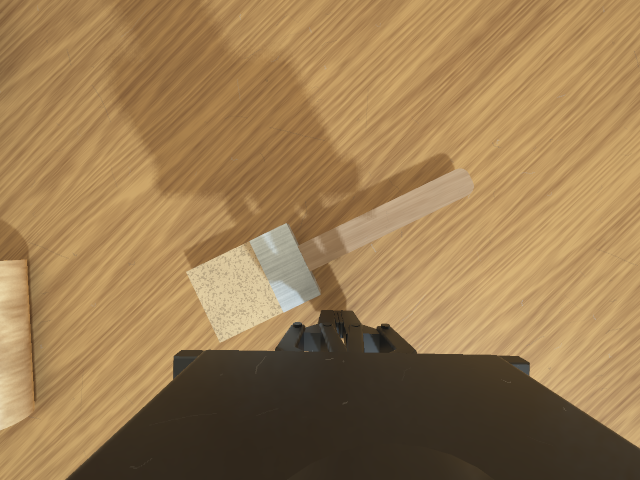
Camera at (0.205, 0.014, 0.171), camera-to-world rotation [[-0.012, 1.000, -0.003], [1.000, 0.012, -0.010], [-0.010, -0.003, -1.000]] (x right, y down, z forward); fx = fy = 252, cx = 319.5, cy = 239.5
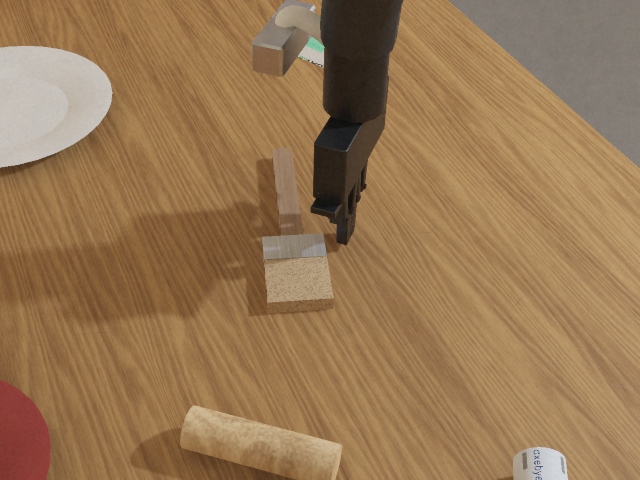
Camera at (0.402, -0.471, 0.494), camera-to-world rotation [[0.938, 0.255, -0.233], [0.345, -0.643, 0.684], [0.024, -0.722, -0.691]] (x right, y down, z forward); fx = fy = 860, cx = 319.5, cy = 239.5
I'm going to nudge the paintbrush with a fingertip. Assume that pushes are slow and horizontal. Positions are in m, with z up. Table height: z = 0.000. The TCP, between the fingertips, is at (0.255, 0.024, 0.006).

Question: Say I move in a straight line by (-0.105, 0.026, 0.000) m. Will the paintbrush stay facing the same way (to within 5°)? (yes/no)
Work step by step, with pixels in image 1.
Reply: The push goes from (336, 317) to (378, 157).
In image 1, it goes mostly up.
The center of mass is at (306, 256).
The push's line passes right of the center of mass.
Pushing up, right of the center of mass, turns it counterclockwise.
Answer: no
